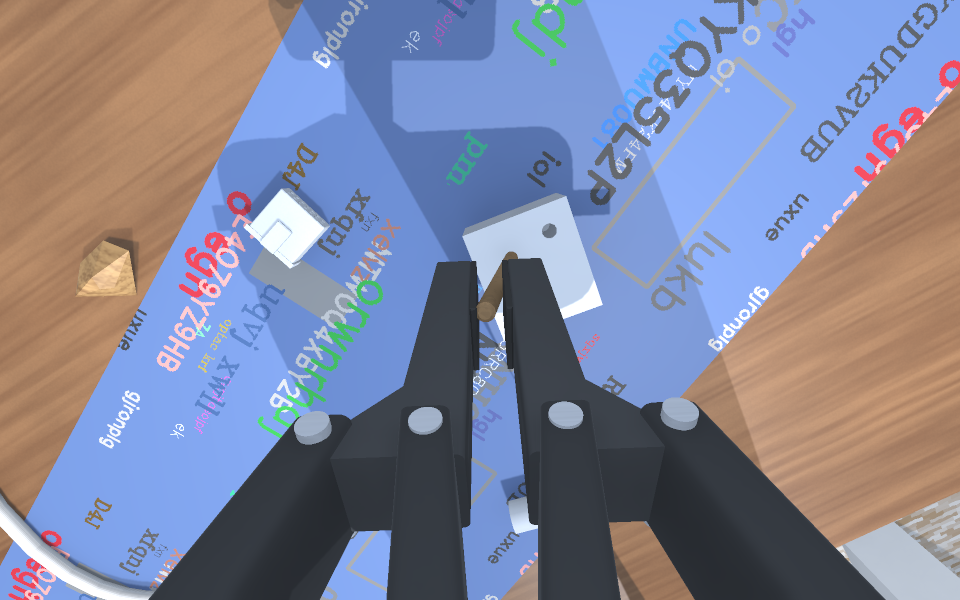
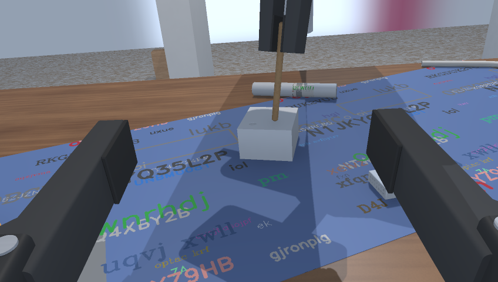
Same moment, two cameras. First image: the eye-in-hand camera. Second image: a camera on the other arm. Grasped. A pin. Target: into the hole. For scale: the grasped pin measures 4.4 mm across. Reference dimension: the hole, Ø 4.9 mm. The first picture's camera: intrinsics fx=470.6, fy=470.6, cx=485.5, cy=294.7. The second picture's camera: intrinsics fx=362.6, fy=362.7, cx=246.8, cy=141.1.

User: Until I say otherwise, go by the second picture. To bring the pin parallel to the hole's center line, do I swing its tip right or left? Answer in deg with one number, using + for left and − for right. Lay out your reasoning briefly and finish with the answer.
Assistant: Tip at (274, 120)
30 mm back along its center line: (278, 79)
If it were straight, that would be at (272, 78)
The difference has a component of 5.2 px right
At about 1.54 px/mm, that's 5.2 / 1.54 = 3.4 mm
Its tail end leans asin(3.4 / 30) = 7° that way, so its tip points left
Final answer: -7
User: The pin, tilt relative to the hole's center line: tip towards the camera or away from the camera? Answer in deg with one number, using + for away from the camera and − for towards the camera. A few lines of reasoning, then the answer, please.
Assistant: If it were straight, the pin would be seen about 66° from end-on
It's seen about 62° from end-on
Its tail end leans 66 - 62 = 4° towards the camera, so its tip points away from the camera
Final answer: 4
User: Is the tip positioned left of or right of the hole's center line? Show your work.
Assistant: Tip at (274, 120), hole at (252, 123)
Gap along the axis ≈ 1.5 mm
Pushed straight in, it lands at (274, 122)
Its miss has a component of 22.3 px right
Scale that way ≈ 1.44 px/mm
Offset = 22.3 / 1.44 = 15.5 mm
Final answer: Right
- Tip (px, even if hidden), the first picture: (511, 257)
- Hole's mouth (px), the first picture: (549, 230)
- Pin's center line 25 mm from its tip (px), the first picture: (504, 272)
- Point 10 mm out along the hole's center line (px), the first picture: (553, 234)
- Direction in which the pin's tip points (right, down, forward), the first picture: [0.14, -0.25, 0.96]
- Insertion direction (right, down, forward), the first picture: [0.00, -0.26, 0.97]
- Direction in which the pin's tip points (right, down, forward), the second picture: [-0.03, 0.85, 0.52]
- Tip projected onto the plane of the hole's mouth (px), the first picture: (511, 256)
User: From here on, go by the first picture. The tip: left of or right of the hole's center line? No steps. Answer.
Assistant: Left
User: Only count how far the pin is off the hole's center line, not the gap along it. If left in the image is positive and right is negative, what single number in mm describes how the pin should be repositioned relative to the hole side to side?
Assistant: -12.8 mm
